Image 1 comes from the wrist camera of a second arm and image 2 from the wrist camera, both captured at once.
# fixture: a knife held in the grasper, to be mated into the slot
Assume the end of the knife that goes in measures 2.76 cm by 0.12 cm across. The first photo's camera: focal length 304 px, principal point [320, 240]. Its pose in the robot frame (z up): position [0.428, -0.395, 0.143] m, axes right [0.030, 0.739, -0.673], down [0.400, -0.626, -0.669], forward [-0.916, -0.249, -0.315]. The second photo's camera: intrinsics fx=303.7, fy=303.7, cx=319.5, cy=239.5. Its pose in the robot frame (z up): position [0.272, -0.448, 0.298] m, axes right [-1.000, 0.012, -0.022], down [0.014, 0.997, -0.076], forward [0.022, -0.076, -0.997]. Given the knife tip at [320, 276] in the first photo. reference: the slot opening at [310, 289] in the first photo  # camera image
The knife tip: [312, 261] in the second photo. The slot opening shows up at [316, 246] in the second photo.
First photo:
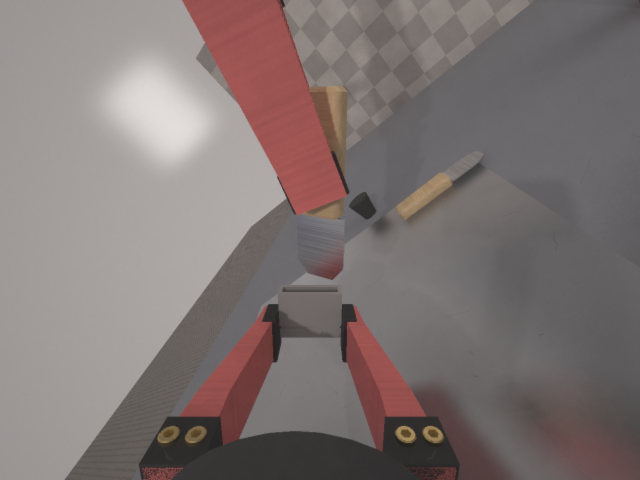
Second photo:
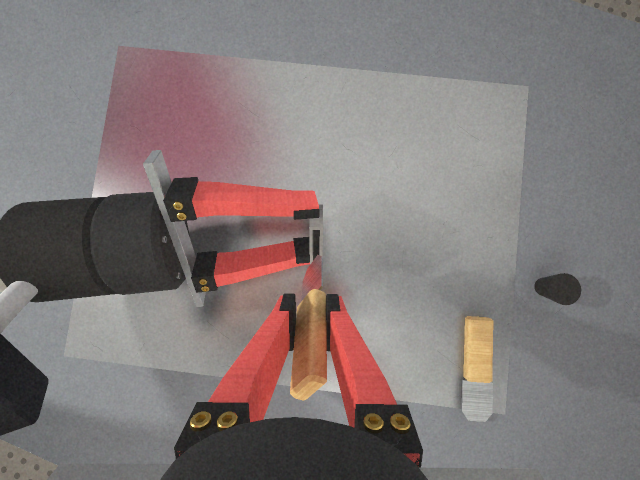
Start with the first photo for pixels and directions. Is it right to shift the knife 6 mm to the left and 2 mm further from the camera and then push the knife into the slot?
Not yet. Roll the knife 29° anticlockwise, as seen from its rear end. Then make that move, and slide it straight in.
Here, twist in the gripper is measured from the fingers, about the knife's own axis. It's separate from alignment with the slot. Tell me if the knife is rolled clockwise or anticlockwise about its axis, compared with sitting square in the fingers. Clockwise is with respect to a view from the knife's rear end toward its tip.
clockwise
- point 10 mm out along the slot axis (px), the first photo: [309, 274]
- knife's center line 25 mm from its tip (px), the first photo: [320, 234]
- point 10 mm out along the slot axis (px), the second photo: [315, 255]
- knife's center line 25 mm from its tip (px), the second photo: [311, 287]
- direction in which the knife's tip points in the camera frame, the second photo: [0.01, -0.62, 0.79]
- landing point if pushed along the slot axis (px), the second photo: [313, 252]
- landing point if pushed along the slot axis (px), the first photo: [320, 291]
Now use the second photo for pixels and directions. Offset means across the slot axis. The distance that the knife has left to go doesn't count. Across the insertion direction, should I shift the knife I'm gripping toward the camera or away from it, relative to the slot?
I should shift it toward the camera.
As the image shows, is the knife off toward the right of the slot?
No
